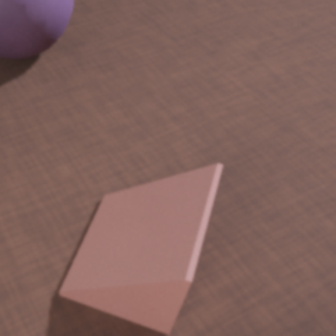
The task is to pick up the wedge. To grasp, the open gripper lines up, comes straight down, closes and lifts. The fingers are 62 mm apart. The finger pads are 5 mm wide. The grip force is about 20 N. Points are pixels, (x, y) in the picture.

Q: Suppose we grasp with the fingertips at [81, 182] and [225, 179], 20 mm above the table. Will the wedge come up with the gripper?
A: No.
